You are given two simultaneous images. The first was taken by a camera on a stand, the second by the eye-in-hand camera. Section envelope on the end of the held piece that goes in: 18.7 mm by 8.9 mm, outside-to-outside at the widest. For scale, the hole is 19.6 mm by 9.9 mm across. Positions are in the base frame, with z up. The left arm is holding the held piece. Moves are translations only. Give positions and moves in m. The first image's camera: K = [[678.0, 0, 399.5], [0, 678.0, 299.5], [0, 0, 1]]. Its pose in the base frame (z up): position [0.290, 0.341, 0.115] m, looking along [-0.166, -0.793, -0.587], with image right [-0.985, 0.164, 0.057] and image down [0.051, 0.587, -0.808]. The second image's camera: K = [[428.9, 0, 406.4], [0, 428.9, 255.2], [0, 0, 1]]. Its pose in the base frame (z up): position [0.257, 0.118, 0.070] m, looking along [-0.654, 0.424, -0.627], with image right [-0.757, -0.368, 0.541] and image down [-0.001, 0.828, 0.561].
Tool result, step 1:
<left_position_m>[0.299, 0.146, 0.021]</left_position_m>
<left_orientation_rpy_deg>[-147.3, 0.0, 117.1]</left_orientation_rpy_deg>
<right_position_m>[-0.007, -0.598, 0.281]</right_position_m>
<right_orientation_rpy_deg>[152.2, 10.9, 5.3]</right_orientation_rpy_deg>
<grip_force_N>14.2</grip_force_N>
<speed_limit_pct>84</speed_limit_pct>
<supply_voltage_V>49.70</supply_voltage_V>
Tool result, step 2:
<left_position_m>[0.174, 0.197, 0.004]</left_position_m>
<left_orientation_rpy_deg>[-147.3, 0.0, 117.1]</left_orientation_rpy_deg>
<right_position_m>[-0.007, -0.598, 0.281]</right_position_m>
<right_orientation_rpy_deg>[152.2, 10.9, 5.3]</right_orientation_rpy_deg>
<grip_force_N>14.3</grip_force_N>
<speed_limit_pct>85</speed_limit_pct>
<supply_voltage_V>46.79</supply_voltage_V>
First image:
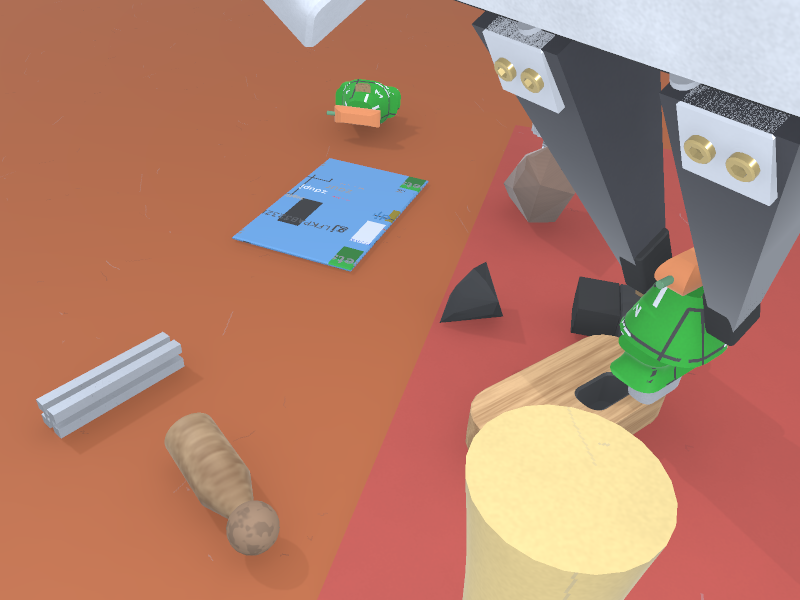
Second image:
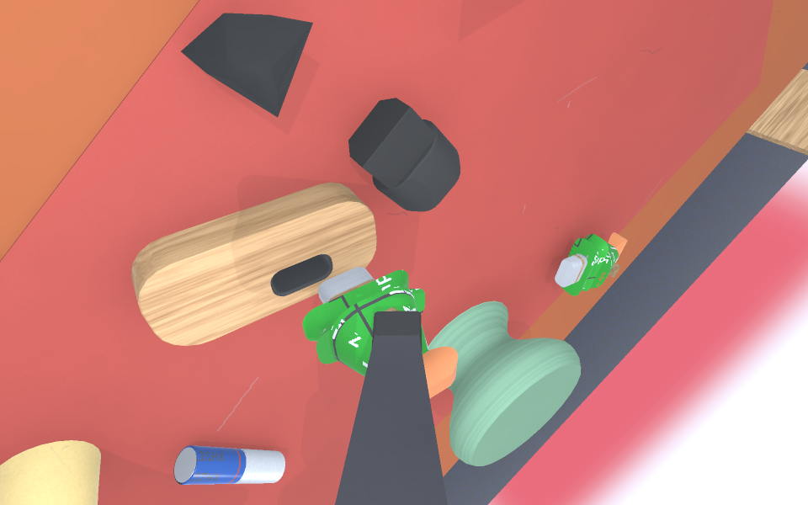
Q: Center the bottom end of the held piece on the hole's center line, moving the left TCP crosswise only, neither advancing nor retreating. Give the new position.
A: [0.189, 0.195, 0.004]
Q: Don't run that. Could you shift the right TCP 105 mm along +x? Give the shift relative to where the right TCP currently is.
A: [0.105, 0.000, 0.000]
